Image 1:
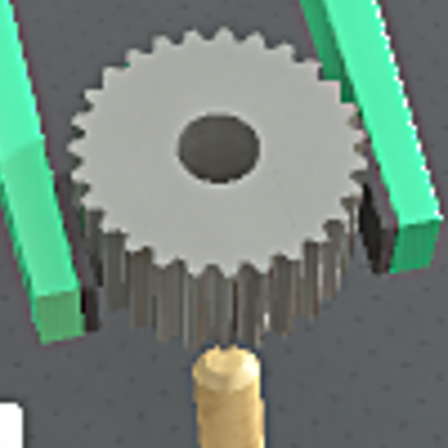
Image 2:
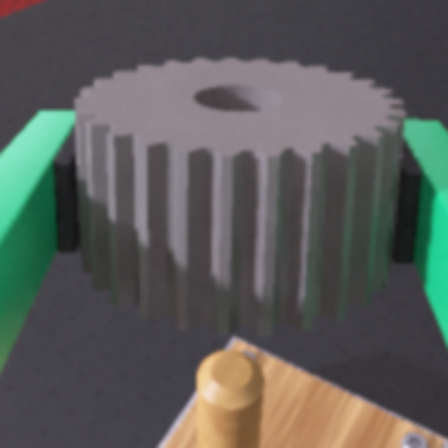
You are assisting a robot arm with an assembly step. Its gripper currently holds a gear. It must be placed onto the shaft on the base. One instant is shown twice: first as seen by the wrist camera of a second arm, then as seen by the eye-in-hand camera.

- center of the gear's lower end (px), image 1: (215, 230)
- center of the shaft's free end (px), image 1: (225, 359)
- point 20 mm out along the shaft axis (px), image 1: (217, 260)
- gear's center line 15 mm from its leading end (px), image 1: (217, 172)
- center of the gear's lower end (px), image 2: (234, 249)
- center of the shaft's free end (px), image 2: (231, 370)
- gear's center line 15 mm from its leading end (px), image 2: (237, 141)
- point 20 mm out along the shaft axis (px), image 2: (233, 282)
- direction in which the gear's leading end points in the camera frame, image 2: [-0.01, 0.95, 0.31]
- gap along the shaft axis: 26.0 mm
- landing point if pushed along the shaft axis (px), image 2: (231, 368)
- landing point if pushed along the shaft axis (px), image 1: (225, 361)
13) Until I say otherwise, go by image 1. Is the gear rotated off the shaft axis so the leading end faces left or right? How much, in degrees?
4° left
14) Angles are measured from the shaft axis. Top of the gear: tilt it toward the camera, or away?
Away
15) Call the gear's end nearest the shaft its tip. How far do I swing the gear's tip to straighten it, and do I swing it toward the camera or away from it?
20°, toward the camera
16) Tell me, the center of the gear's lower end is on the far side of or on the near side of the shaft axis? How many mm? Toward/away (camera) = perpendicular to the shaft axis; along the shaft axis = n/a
0.4 mm to the near side
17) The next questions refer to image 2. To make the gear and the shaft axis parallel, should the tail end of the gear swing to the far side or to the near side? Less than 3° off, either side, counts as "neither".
near side
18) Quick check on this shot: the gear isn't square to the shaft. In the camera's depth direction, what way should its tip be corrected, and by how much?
Away from the camera, 20°
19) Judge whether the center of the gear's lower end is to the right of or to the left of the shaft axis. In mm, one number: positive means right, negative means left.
0.0
